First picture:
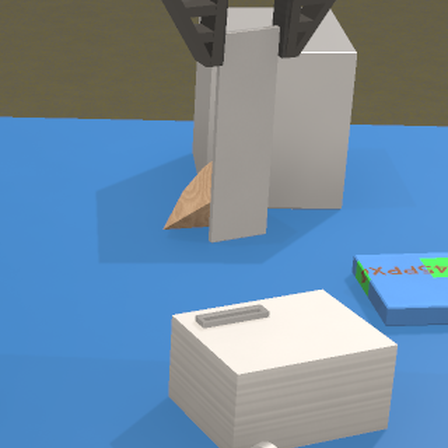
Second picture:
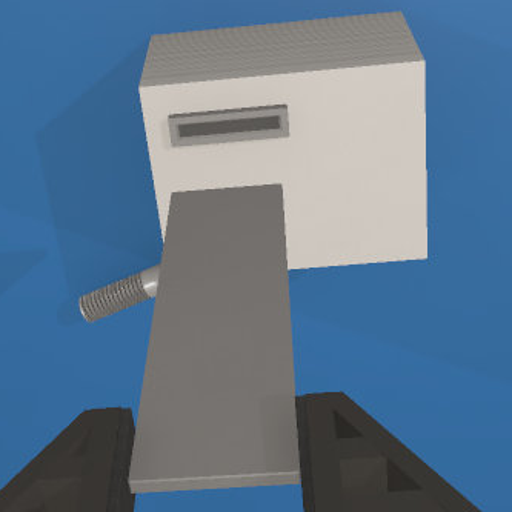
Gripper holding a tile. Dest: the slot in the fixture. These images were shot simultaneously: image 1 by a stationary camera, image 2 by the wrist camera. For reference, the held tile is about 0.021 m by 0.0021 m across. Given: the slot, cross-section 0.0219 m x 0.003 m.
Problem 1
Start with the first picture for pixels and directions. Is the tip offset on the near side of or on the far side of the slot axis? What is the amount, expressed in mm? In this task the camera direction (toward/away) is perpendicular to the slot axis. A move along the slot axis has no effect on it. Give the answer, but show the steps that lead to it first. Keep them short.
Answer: The first picture: tip at (237, 237), slot at (232, 313)
The second picture: tip at (227, 192), slot at (228, 127)
Let g be the gap along the axis, d the offset away from the first picture's camera, and s the offset to the right in the first picture
s ≈ -0.1 mm
In the first picture it looks 26.1 mm out along the axis: 0.91 g + 0.42 d = 26.1
In the second picture it looks 12.2 mm out along the axis: 0.43 g - 0.84 d + 0.34 s = 12.2
Solving: g = 28.6 mm, d = 0.1 mm
So: 0.1 mm to the far side

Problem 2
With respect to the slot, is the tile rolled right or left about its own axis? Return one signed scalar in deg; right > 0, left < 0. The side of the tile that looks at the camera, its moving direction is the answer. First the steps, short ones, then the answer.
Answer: Across its tip, its midline runs from (209, 242) to (264, 232)
Matched to the slot, that would run from (209, 242) to (264, 232)
So it's rolled about 0°
So: 0

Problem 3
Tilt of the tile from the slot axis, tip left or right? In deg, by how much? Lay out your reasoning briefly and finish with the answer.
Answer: Tip at (237, 237)
50 mm back along its center line: (245, 95)
If it were straight, that would be at (246, 95)
The difference has a component of 1.1 px left
At about 3.08 px/mm, that's 1.1 / 3.08 = 0.4 mm
Its rear end leans asin(0.4 / 50) = 0° that way
So: 0°
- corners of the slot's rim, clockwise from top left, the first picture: (202, 316), (258, 307), (262, 310), (206, 320)
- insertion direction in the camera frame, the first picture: [0.01, 0.88, 0.48]
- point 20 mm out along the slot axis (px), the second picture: (227, 171)
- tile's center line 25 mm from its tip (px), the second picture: (223, 266)
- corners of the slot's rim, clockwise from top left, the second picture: (177, 126), (278, 117), (279, 129), (179, 138)
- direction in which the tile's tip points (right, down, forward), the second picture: [0.03, -0.45, 0.89]
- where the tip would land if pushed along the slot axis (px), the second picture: (228, 127)
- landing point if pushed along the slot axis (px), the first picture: (232, 313)
